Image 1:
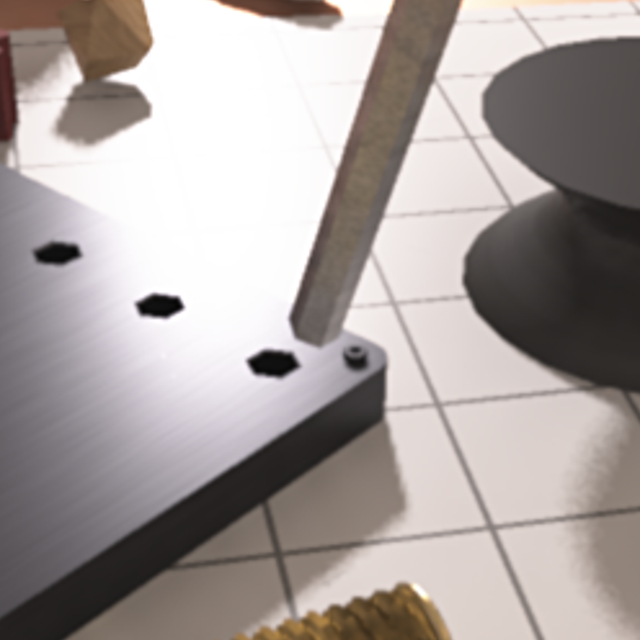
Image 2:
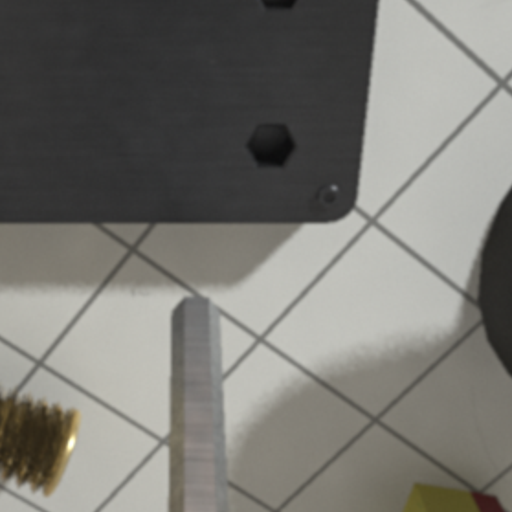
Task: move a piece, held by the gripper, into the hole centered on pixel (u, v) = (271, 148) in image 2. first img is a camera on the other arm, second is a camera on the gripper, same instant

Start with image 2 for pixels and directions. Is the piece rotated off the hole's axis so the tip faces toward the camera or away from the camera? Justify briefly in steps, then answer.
Tip at (195, 309)
30 mm back along its center line: (197, 463)
If it were straight, that would be at (201, 413)
The difference has a component of 55.7 px away from the camera
At about 6.02 px/mm, that's 55.7 / 6.02 = 9.3 mm
Its rear end leans asin(9.3 / 30) = 18° that way, so its tip points toward the camera
Answer: Toward
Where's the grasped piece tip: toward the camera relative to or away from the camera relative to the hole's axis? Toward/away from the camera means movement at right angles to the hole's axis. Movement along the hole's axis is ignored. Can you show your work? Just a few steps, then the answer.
Image 2: tip at (195, 309), hole at (271, 148)
Image 1: tip at (312, 330), hole at (273, 363)
Let g be the gap along the axis, d the offset away from image 2's camera, and s the offset to the right in image 2
s ≈ -17.7 mm
In image 2 it looks 19.8 mm out along the axis: 0.3 g + 0.93 d + 0.19 s = 19.8
In image 1 it looks 4.8 mm out along the axis: 0.83 g - 0.29 d + 0.48 s = 4.8
Solving: g = 22.2 mm, d = 17.7 mm
Answer: Away
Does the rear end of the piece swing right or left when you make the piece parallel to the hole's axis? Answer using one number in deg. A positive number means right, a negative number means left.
4
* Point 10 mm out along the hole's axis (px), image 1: (272, 313)
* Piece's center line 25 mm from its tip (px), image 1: (356, 206)
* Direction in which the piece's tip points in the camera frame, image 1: [-0.29, 0.62, 0.73]
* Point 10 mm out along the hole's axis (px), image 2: (277, 165)
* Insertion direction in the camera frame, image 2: [0.01, -0.46, 0.89]
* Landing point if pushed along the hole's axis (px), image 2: (192, 255)
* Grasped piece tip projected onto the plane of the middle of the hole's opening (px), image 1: (311, 450)
